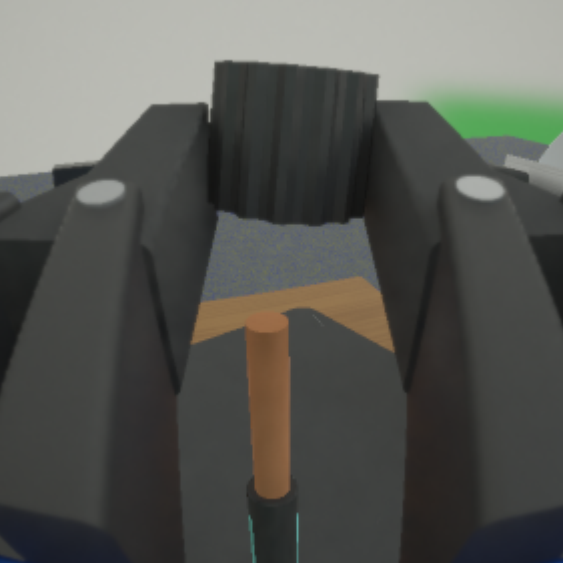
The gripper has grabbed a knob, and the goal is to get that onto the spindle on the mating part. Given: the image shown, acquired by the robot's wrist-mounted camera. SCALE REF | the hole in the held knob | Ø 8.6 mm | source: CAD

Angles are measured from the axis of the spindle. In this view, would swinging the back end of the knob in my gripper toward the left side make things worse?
No
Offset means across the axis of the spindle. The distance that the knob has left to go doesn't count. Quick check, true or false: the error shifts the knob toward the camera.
True
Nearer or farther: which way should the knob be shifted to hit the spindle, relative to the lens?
Farther
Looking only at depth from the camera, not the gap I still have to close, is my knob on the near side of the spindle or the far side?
It's on the near side.
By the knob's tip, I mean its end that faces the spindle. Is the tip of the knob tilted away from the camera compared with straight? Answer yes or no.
no
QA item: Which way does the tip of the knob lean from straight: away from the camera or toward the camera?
The tip leans 3° toward the camera.
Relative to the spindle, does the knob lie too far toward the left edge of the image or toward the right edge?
It lies too far toward the right edge.
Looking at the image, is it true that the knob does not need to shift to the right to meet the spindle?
Yes
